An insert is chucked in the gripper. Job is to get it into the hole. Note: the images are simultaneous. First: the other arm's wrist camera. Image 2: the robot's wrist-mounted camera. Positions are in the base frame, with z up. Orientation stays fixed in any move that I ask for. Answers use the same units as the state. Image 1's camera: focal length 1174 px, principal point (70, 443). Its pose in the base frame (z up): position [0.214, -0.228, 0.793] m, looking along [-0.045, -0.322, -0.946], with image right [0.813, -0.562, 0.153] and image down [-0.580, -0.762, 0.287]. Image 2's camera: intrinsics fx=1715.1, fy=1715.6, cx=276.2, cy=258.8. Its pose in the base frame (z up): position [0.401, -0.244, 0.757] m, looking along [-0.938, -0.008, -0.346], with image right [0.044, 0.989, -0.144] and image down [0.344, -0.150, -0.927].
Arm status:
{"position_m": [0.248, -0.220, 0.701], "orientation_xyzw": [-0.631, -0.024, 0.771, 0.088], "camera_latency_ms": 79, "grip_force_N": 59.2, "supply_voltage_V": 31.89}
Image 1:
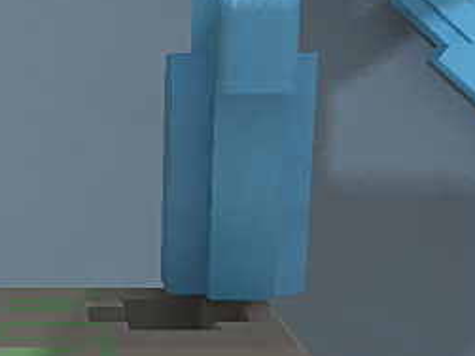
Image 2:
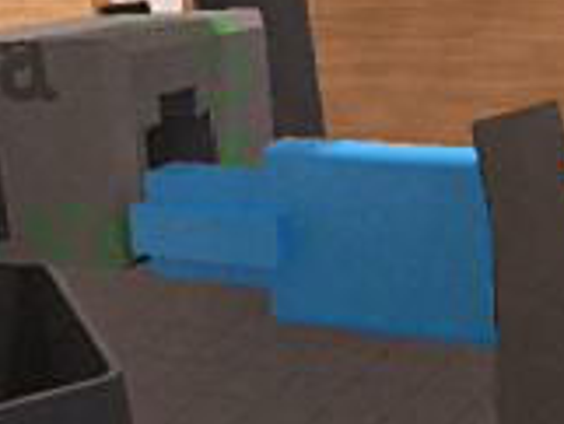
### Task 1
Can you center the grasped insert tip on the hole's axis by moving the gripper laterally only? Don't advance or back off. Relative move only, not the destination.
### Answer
[-0.006, 0.004, 0.005]

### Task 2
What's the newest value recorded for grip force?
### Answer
59.2 N
